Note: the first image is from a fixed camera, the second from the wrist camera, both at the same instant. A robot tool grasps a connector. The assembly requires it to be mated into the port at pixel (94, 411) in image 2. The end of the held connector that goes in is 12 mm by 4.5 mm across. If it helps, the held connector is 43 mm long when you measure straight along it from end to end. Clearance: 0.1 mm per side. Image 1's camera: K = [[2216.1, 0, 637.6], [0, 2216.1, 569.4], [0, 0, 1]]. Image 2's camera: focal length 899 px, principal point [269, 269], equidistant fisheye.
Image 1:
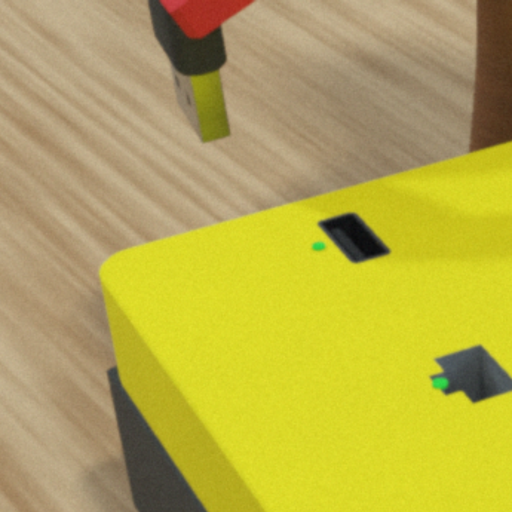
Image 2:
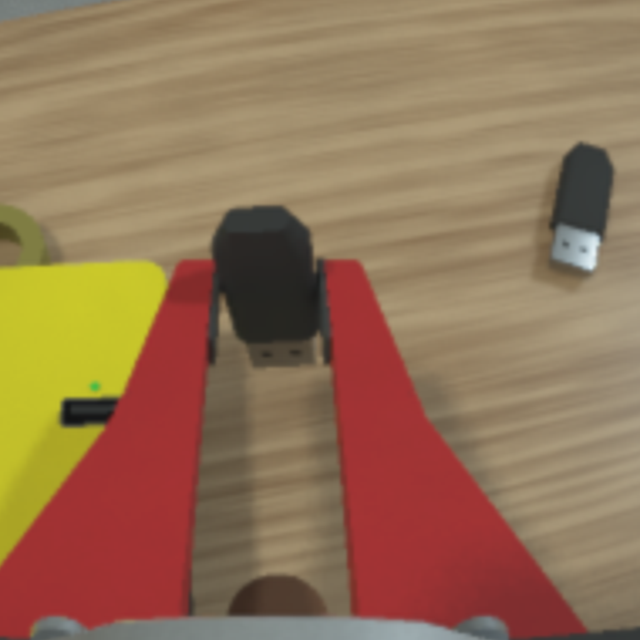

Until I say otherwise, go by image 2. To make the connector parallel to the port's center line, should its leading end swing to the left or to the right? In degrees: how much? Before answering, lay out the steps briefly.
Leading end at [284, 357]
30 mm back along its center line: [266, 267]
If it were straight, that would be at [285, 274]
The difference has a component of 16.7 px to the left
At about 6.23 px/mm, that's 16.7 / 6.23 = 2.7 mm
Its top leans asin(2.7 / 30) = 5° that way, so its leading end points to the right
So: 5 degrees left
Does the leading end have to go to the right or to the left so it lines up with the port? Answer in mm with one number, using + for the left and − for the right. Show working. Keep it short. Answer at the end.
Leading end at [284, 357], port at [94, 411]
Gap along the axis ≈ 3.8 mm
Pushed straight in, it lands at [284, 365]
Its miss has a component of 195.7 px to the right
Scale that way ≈ 5.25 px/mm
Offset = 195.7 / 5.25 = 37.3 mm
So: 37.3
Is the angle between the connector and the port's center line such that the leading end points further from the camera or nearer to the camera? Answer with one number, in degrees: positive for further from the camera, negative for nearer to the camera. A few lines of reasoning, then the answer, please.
If it were straight, the connector would be seen about 26° from end-on
It's seen about 29° from end-on
Its top leans 29 - 26 = 3° further from the camera, so its leading end points nearer to the camera
So: -3
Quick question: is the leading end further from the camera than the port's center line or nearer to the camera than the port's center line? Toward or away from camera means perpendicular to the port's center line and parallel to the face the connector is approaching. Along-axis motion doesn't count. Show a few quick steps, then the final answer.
Image 2: leading end at [284, 357], port at [94, 411]
Image 1: leading end at [204, 120], port at [353, 237]
Let g be the gap along the axis, d the offset away from image 2's camera, and s the offset to the right in image 2
s ≈ 37.3 mm
In image 2 it looks -6.0 mm out along the axis: 0.42 g + 0.88 d - 0.23 s = -6.0
In image 1 it looks 19.1 mm out along the axis: 0.87 g - 0.25 d + 0.43 s = 19.1
Solving: g = 3.8 mm, d = 1.1 mm
So: Further
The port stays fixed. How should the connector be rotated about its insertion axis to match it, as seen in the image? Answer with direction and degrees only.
counterclockwise 3 degrees
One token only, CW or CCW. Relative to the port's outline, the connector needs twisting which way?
CCW
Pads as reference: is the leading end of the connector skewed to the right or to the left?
Right
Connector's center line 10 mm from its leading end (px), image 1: [193, 61]
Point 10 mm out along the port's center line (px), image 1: [346, 173]
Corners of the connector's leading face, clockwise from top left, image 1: [177, 103], [206, 95], [231, 136], [202, 145]
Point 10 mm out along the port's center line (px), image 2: [84, 390]
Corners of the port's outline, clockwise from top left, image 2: [63, 401], [126, 398], [126, 422], [62, 424]
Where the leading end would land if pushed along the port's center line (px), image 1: [208, 143]
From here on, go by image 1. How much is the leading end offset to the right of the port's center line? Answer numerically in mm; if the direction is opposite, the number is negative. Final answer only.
-18.6
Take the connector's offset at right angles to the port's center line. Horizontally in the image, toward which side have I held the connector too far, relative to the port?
The left.
